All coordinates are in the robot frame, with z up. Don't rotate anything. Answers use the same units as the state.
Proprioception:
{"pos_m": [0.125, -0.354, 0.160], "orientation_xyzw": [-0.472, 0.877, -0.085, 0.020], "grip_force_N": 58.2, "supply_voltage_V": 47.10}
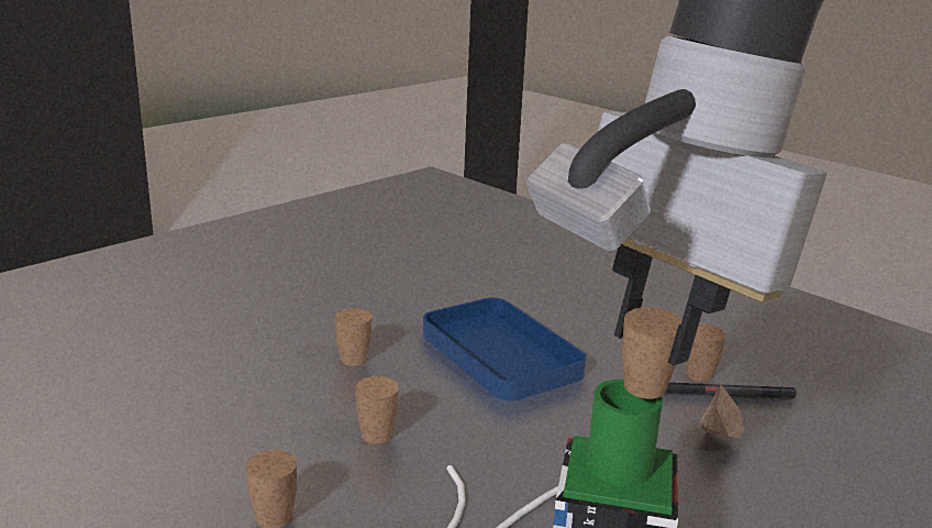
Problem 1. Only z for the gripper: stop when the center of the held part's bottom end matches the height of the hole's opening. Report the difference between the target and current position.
[0.000, 0.000, -0.007]

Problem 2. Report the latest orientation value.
[-0.472, 0.877, -0.085, 0.020]
